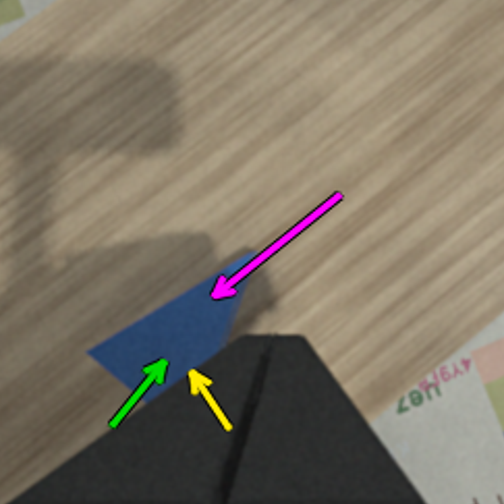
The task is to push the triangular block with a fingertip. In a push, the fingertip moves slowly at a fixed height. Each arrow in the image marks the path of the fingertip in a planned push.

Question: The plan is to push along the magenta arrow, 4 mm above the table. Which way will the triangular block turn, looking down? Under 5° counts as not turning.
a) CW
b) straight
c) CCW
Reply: c
